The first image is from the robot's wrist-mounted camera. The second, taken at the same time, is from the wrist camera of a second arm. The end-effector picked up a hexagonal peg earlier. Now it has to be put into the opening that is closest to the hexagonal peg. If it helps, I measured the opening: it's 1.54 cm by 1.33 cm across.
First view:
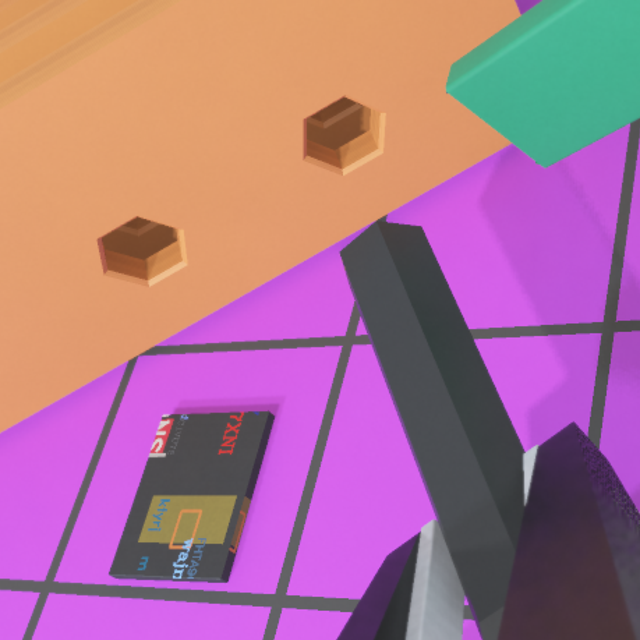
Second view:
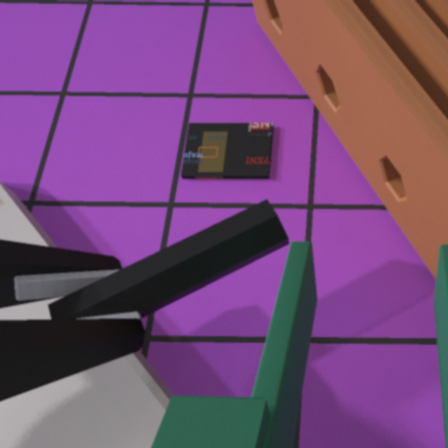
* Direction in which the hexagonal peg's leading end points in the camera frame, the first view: [-0.34, -0.74, 0.58]
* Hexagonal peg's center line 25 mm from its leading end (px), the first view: (435, 376)
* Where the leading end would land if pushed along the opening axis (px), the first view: (323, 109)
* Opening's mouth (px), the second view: (392, 179)
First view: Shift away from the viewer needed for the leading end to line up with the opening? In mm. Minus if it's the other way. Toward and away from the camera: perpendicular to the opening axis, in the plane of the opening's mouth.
+7.0
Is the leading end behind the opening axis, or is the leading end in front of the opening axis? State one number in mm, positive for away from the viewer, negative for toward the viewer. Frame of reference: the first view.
-7.0
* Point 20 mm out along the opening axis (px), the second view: (337, 207)
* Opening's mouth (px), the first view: (344, 136)
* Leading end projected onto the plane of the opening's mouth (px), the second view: (393, 165)
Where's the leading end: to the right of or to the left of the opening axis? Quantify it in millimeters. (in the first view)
1.5 mm left
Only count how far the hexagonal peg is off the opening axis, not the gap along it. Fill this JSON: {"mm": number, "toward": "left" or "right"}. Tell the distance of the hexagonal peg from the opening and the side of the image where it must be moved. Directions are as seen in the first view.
{"mm": 1.5, "toward": "right"}
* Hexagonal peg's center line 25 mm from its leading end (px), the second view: (198, 261)
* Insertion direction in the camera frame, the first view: [-0.34, -0.74, 0.58]
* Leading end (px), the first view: (385, 256)
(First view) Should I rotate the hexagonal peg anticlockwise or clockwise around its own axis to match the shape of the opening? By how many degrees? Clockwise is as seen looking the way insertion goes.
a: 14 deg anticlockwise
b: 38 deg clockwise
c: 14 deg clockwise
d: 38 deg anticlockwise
c
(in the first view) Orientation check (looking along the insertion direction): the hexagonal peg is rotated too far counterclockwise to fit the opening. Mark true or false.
True
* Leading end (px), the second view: (278, 222)
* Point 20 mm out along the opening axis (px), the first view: (374, 206)
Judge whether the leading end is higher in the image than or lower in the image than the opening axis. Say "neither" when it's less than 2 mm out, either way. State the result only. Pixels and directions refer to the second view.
Higher
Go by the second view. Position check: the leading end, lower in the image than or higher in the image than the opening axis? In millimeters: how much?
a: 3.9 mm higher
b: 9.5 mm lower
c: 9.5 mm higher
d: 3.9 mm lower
a
